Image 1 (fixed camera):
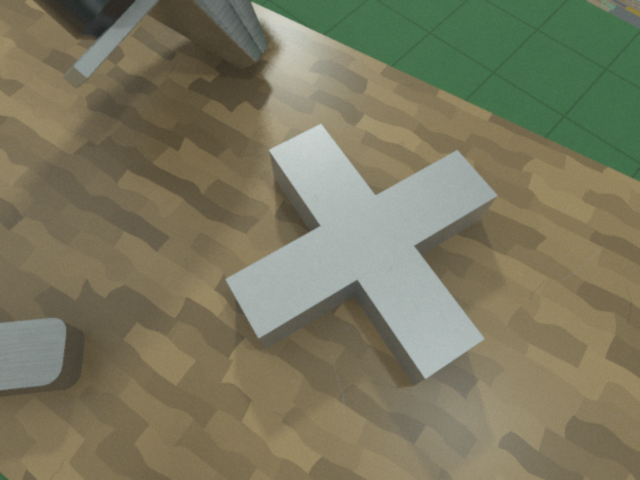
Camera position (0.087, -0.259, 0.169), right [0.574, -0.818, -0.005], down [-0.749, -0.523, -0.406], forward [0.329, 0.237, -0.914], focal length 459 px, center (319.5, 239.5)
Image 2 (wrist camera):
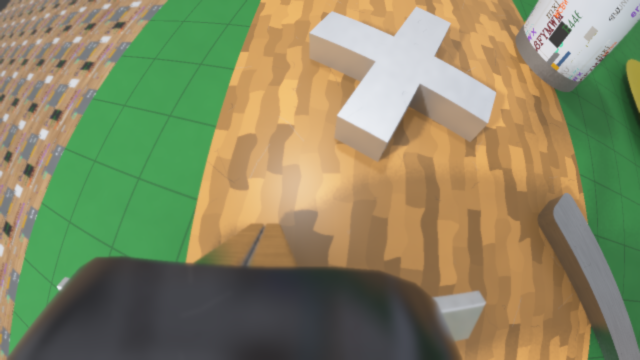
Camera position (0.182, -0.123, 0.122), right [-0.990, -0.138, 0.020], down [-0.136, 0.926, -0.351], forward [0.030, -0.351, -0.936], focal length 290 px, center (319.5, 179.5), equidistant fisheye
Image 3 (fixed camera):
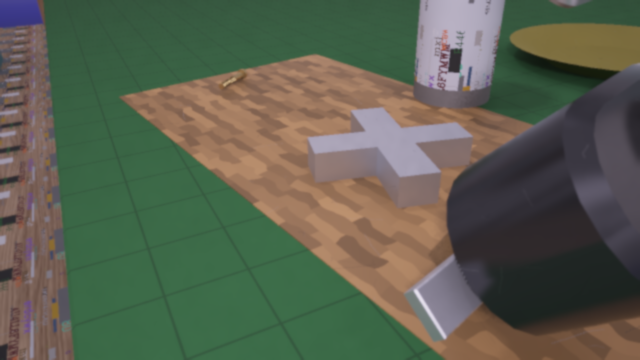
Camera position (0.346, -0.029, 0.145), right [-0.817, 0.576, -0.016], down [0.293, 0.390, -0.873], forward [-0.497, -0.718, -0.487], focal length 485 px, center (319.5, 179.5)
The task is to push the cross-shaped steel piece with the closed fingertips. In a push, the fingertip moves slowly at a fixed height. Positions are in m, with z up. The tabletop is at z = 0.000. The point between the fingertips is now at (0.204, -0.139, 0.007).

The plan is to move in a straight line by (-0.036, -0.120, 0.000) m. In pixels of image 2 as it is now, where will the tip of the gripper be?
(372, 38)

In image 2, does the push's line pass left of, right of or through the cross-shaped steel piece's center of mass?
Left of it

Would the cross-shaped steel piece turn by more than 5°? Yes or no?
Yes

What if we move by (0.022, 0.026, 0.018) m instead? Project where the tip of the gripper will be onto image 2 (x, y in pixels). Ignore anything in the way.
(185, 288)

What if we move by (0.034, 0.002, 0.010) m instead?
(179, 220)
